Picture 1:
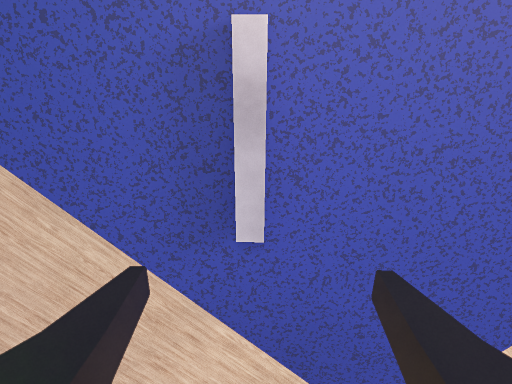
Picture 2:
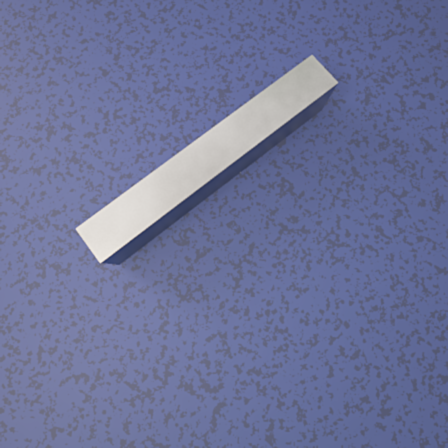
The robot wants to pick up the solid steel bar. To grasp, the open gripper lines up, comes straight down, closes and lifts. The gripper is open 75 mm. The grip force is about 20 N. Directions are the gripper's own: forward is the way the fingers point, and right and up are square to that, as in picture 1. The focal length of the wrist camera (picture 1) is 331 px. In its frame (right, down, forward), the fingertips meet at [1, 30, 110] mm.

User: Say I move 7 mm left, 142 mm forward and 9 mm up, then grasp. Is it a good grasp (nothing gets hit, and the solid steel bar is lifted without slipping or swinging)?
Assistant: No

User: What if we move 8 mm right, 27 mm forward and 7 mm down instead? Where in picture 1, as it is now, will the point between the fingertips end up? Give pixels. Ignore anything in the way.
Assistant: [279, 254]

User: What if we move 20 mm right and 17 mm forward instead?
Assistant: [312, 254]

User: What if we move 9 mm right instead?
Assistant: [286, 282]
